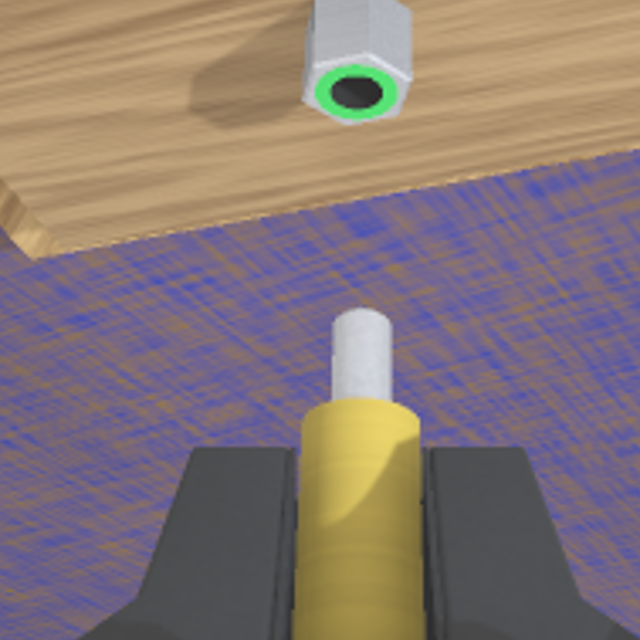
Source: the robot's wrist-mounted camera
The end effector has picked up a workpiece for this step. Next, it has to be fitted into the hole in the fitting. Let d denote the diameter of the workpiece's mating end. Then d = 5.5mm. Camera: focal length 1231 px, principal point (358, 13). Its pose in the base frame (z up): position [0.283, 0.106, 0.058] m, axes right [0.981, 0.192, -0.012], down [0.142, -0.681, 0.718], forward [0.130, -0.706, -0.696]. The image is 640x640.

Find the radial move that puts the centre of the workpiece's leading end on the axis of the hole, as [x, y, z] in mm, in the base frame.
[-1.4, 2.4, 0.0]

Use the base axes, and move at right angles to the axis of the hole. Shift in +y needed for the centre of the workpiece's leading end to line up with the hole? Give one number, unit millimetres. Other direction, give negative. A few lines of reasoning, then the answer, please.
Move right ≈ -0.9 mm, along [0.98, 0.18, 0.00]
Move away from the camera ≈ -2.6 mm, along [0.18, -0.98, 0.00]
y: -0.9 × 0.18 + -2.6 × -0.98 = 2.4 mm
So: 2.4

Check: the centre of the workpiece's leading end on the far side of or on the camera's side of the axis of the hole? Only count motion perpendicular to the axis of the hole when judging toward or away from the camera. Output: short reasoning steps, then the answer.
Tip at (362, 317), hole at (356, 92)
Gap along the axis ≈ 26.3 mm
Pushed straight in, it lands at (364, 108)
Its miss has a component of 15.2 px away from the camera
Scale that way ≈ 5.81 px/mm
Offset = 15.2 / 5.81 = 2.6 mm
So: far side

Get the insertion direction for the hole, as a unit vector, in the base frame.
[0.00, 0.00, -1.00]

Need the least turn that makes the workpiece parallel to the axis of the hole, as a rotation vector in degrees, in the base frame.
[0, 0, 0]

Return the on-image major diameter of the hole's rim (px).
53 px

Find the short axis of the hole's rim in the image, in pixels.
34 px

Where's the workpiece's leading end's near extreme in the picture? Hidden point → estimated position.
(362, 307)

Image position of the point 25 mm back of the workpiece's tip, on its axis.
(359, 586)

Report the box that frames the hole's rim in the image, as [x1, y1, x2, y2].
[330, 75, 383, 109]

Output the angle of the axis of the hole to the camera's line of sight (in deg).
50°

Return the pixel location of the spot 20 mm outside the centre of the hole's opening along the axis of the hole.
(353, 246)

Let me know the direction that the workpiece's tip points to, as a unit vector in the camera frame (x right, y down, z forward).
[0.01, -0.72, 0.70]

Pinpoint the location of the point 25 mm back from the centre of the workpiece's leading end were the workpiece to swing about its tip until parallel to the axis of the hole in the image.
(359, 586)
